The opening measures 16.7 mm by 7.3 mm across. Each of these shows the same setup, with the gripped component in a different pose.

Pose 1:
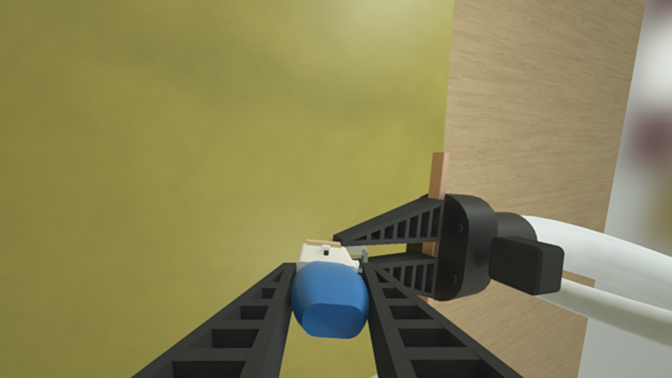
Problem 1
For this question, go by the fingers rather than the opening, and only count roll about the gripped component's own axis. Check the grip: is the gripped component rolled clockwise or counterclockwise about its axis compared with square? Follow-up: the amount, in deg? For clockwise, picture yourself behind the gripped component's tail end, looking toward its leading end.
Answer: clockwise, 6 deg

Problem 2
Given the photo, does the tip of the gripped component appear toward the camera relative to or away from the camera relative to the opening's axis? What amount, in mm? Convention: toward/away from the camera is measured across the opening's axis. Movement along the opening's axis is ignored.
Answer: toward, 11.8 mm
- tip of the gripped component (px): (322, 247)
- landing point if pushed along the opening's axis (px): (322, 241)

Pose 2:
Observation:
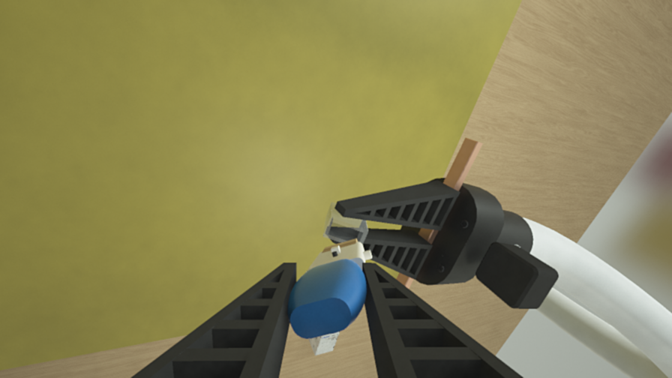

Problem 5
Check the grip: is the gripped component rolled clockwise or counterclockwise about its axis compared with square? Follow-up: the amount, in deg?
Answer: counterclockwise, 17 deg

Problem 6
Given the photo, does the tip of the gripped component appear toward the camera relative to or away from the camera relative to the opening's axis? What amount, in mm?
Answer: away, 4.2 mm
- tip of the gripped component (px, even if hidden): (342, 249)
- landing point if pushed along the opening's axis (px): (342, 240)

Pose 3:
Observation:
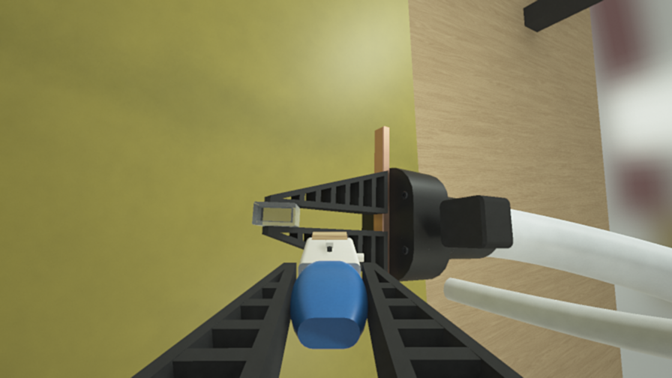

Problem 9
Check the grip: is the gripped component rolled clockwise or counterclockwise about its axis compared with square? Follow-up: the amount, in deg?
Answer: 0 deg

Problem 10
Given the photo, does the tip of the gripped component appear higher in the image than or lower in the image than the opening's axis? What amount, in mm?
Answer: lower, 11.9 mm
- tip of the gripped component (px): (329, 238)
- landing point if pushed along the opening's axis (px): (329, 238)

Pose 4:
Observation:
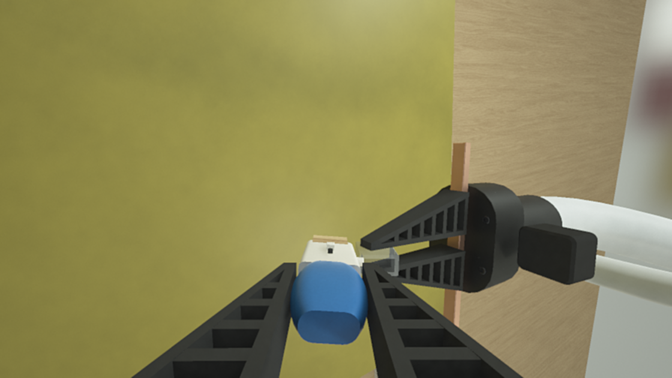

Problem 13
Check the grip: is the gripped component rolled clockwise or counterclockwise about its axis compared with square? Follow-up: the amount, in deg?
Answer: clockwise, 4 deg

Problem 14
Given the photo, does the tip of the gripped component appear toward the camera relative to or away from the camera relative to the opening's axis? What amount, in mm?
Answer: toward, 21.1 mm
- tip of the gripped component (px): (329, 242)
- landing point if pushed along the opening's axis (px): (329, 237)

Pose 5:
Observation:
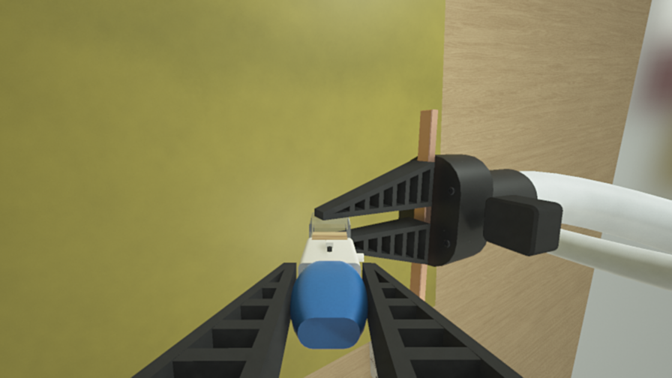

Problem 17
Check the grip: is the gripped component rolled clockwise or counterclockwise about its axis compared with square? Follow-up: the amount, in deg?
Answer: 0 deg

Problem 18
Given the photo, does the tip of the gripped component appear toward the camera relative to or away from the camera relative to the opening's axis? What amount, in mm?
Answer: 0.0 mm
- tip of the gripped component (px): (329, 238)
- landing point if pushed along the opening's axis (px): (329, 235)

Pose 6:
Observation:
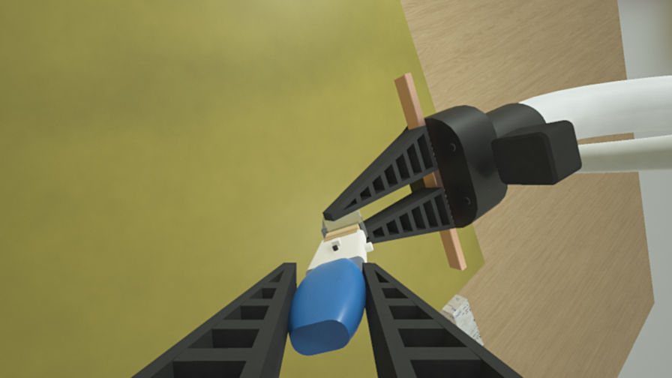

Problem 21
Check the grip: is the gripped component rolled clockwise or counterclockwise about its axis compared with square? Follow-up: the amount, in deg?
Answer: counterclockwise, 21 deg
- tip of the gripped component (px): (344, 234)
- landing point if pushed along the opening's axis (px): (344, 233)

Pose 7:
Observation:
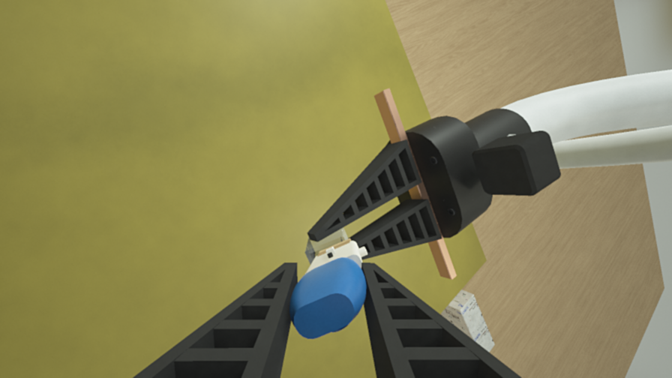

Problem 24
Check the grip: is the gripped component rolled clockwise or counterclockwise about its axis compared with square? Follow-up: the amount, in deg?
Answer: counterclockwise, 25 deg

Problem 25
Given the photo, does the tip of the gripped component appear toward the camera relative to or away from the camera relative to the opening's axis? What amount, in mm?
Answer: toward, 2.7 mm
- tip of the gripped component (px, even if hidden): (337, 250)
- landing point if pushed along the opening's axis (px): (337, 248)

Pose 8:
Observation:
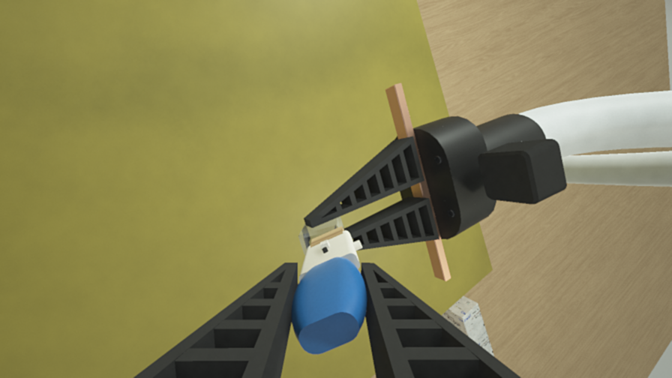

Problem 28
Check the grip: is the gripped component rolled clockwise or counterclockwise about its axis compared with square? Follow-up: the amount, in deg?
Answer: counterclockwise, 25 deg

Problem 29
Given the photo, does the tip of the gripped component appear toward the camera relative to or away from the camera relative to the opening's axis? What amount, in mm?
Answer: toward, 4.4 mm
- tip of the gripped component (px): (329, 238)
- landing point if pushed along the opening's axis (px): (330, 234)
